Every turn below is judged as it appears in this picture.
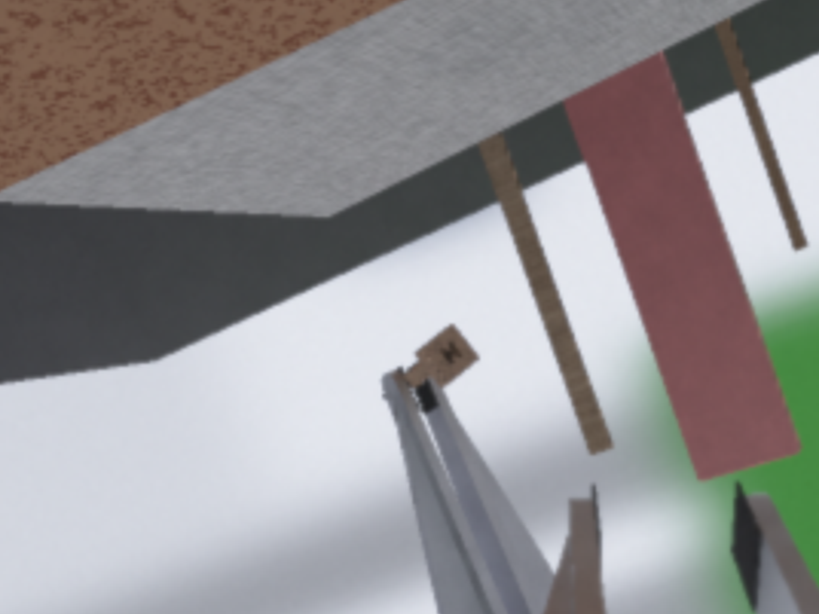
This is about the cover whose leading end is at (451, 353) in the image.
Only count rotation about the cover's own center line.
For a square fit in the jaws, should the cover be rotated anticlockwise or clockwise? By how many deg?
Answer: Clockwise, 19°
